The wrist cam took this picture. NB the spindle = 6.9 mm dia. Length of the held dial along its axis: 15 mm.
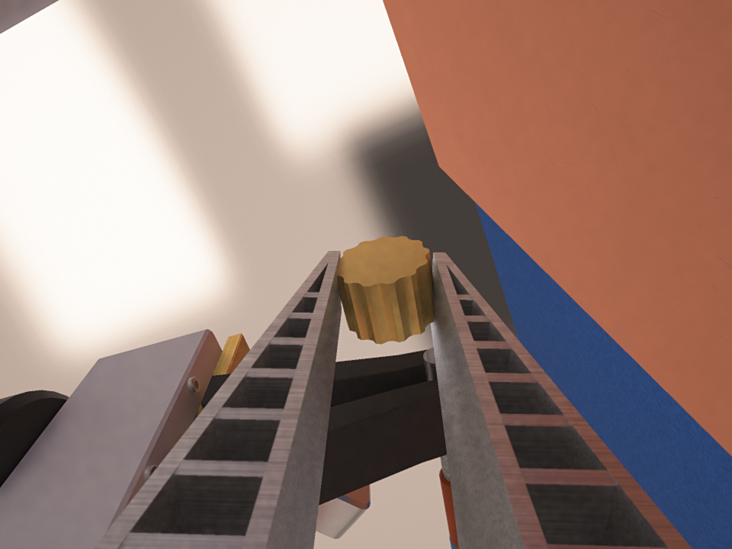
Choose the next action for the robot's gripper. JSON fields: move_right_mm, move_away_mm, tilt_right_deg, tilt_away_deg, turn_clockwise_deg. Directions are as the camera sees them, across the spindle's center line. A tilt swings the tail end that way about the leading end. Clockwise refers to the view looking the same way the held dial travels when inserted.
{"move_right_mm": 9.1, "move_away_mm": -1.2, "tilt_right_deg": 0, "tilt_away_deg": 4, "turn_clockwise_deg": 0}
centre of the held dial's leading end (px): (392, 314)
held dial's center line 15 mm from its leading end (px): (381, 261)
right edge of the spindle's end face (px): (451, 352)
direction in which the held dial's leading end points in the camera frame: [0.18, 0.84, 0.51]
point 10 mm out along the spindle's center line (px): (431, 320)
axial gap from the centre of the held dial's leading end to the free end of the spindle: 0.0128 m
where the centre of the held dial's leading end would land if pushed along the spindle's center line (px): (400, 358)
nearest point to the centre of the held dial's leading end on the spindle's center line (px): (430, 310)
